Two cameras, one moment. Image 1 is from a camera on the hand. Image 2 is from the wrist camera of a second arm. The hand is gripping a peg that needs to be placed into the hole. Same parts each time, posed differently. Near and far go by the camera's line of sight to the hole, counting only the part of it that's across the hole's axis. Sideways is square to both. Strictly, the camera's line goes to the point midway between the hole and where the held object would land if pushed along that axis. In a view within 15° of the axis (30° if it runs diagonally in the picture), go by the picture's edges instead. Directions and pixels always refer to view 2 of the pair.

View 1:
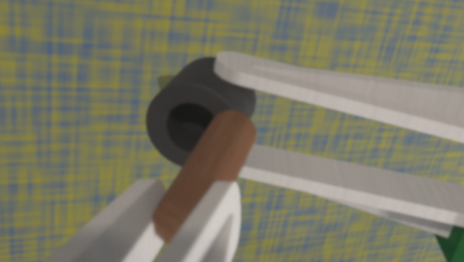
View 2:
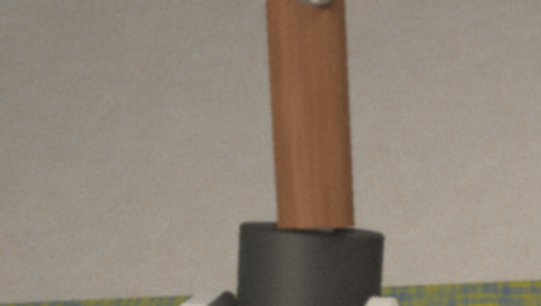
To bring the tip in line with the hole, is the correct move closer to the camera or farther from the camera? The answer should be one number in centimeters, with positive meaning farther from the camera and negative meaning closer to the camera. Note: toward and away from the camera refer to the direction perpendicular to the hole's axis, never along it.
0.91
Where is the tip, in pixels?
(316, 227)
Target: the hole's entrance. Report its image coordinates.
(314, 227)
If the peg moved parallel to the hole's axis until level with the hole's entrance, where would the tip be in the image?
(316, 232)
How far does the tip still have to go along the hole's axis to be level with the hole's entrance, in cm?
0.07 cm

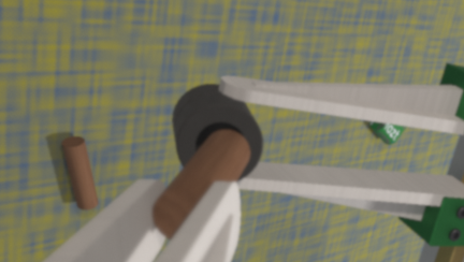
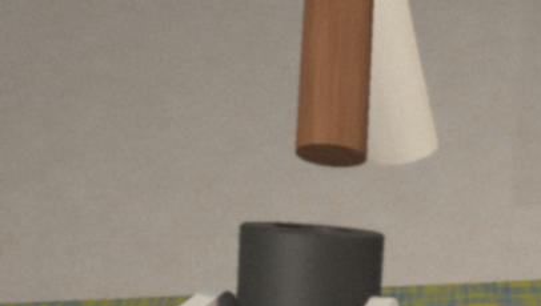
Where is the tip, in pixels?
(331, 156)
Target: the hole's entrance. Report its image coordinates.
(314, 227)
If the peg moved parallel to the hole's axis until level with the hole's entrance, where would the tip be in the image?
(327, 229)
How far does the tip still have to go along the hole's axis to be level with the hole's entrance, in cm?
1.04 cm

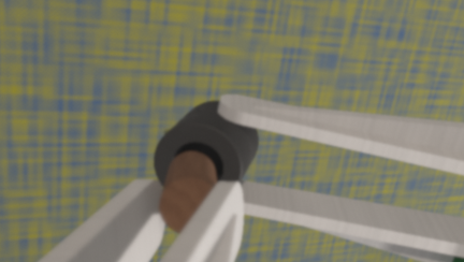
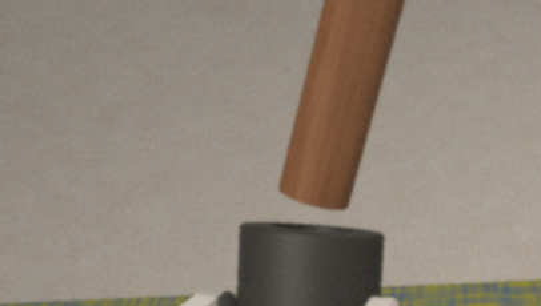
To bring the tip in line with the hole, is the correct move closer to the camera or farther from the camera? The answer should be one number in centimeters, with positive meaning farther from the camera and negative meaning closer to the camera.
-0.02
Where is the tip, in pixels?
(314, 196)
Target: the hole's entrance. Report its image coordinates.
(314, 227)
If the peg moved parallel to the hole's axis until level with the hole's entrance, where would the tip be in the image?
(312, 227)
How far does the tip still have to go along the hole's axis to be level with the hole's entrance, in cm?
0.44 cm

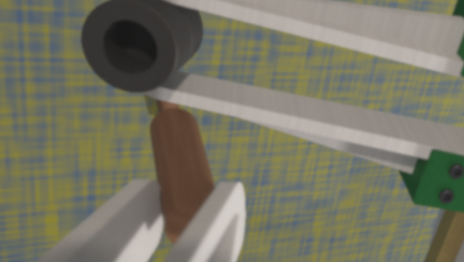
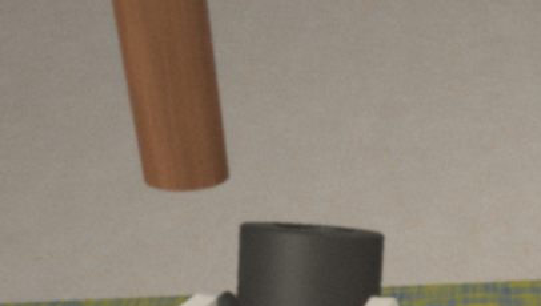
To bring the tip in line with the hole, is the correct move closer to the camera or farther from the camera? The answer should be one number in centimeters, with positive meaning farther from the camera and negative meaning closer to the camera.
0.87
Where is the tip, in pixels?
(187, 177)
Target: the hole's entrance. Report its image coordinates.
(314, 227)
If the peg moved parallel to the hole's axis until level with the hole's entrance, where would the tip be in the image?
(186, 222)
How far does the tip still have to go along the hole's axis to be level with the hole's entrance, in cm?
0.58 cm

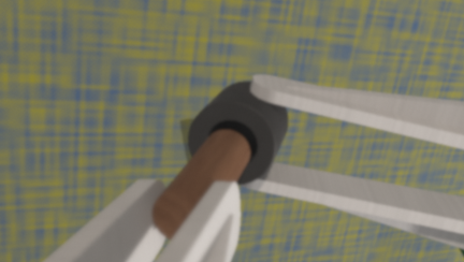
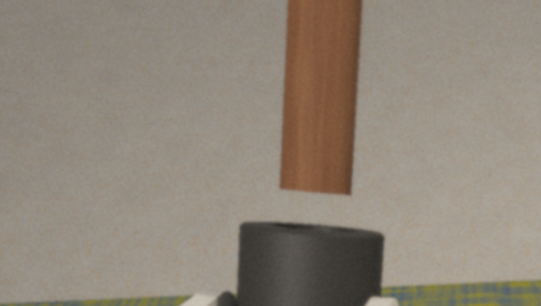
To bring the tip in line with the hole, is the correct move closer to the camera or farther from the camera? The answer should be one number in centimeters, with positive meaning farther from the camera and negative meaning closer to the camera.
0.00
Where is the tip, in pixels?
(315, 192)
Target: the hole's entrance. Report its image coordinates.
(314, 227)
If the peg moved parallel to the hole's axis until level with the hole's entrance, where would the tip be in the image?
(314, 227)
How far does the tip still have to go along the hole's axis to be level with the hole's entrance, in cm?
0.51 cm

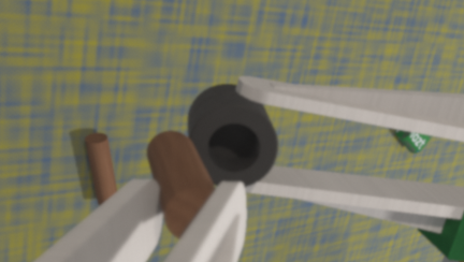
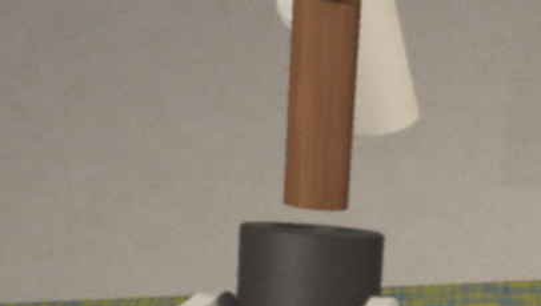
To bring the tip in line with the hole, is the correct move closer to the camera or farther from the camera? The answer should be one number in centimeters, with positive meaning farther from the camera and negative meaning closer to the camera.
-1.36
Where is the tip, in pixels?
(316, 205)
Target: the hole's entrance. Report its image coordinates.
(314, 227)
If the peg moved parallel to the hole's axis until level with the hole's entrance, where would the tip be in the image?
(315, 222)
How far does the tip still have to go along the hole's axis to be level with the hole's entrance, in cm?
0.27 cm
